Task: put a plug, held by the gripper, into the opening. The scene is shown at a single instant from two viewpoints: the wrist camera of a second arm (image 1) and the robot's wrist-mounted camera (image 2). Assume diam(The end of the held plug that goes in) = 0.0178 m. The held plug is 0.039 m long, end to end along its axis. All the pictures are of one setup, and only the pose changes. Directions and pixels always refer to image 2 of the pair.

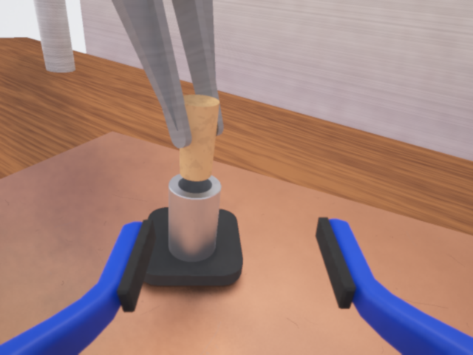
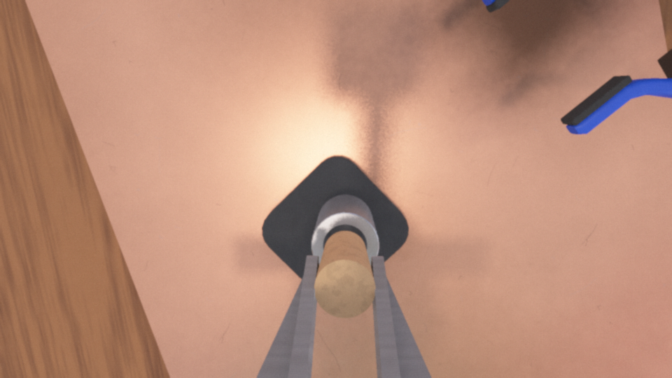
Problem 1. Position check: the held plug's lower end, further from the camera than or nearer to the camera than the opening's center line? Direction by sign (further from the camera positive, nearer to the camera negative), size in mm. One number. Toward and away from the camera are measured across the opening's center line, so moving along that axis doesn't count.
0.0

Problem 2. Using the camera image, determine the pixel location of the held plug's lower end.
(345, 250)

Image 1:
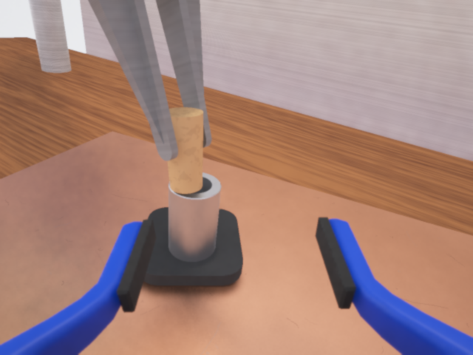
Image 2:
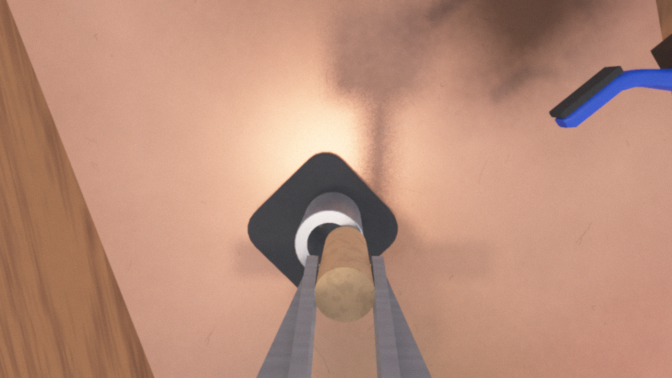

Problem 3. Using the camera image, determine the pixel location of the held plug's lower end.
(345, 245)

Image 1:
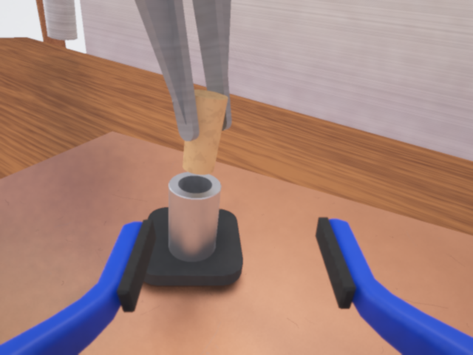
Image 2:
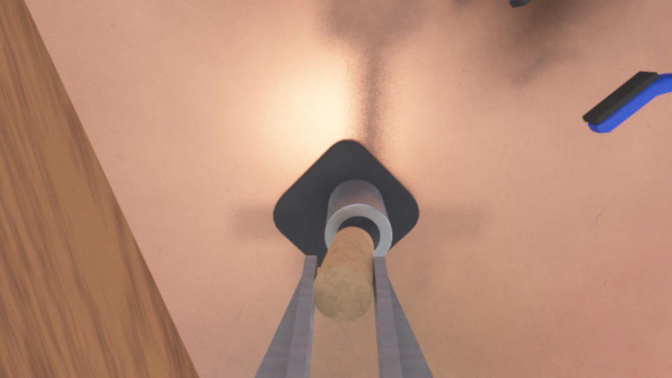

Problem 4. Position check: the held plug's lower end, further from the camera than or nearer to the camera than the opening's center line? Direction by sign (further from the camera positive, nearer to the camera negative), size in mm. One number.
+0.6

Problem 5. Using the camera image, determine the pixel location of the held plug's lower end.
(352, 246)

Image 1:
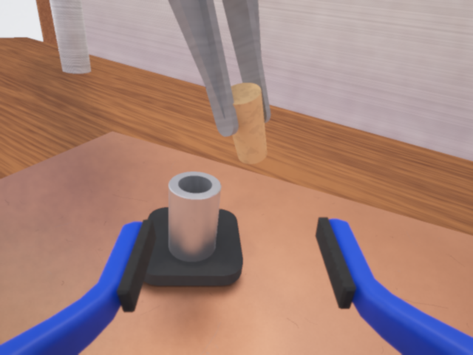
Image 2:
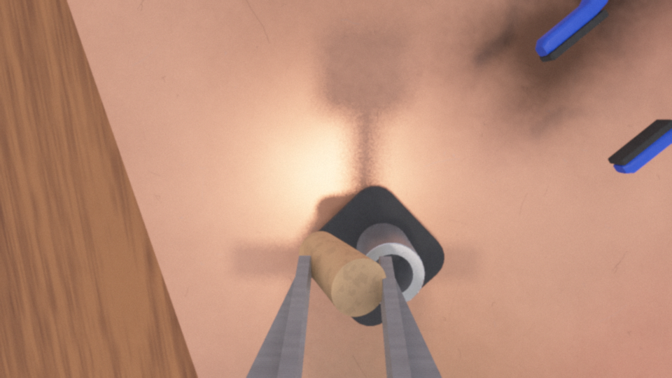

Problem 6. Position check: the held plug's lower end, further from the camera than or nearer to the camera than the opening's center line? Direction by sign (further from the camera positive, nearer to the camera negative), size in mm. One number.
-16.6

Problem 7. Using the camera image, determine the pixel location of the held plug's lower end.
(319, 251)
